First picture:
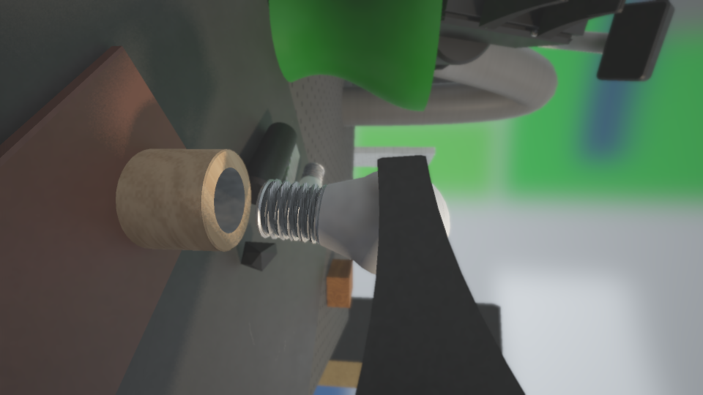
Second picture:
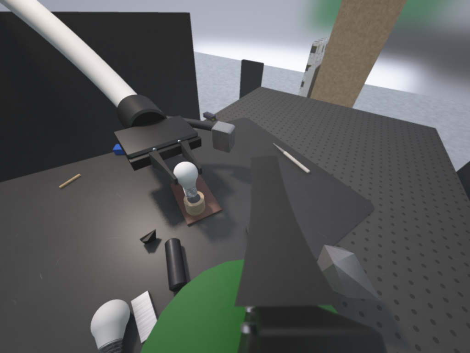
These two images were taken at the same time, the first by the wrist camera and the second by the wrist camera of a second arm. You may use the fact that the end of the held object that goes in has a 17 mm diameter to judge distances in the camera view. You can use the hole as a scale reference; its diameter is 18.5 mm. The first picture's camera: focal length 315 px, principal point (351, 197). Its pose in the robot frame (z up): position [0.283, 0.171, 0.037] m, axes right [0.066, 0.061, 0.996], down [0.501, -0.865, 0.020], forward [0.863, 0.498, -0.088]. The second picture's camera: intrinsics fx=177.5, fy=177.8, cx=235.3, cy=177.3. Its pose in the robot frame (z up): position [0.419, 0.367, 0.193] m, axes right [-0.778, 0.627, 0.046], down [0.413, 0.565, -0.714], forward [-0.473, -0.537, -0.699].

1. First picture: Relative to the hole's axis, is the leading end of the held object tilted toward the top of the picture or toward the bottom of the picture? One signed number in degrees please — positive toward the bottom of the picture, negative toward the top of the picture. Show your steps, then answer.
Leading end at (267, 207)
30 mm back along its center line: (372, 220)
If it were straight, that would be at (373, 210)
The difference has a component of 9.9 px toward the bottom of the picture
At about 3.67 px/mm, that's 9.9 / 3.67 = 2.7 mm
Its back end leans asin(2.7 / 30) = 5° that way, so its leading end points toward the top of the picture
=> -5

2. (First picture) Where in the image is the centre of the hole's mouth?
(231, 200)

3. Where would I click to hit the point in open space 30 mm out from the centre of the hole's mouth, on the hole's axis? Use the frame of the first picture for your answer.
(336, 202)

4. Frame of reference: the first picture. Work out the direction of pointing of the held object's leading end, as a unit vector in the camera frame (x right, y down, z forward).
[-0.99, -0.11, 0.12]

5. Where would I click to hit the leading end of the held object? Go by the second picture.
(191, 193)

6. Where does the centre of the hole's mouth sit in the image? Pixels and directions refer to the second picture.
(193, 198)

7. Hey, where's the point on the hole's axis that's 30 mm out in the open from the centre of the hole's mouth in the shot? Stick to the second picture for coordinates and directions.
(191, 183)

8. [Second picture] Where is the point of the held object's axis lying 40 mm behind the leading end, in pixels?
(185, 170)

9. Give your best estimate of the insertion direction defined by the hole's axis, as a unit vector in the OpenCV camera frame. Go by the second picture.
[-0.05, 0.71, 0.70]

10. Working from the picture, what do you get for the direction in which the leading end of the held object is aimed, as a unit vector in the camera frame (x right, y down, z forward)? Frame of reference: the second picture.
[0.03, 0.76, 0.65]

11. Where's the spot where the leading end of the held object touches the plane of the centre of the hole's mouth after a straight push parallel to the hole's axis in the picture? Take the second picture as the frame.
(192, 198)

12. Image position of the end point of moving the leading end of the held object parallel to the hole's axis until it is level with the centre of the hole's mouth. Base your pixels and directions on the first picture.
(232, 206)

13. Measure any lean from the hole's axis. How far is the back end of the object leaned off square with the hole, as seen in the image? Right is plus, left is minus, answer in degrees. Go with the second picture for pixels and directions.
-3°

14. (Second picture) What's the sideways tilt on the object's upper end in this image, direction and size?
Left, 3°

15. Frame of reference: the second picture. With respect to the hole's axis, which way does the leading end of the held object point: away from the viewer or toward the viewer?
toward

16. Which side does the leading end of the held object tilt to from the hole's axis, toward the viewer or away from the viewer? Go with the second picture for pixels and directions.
toward
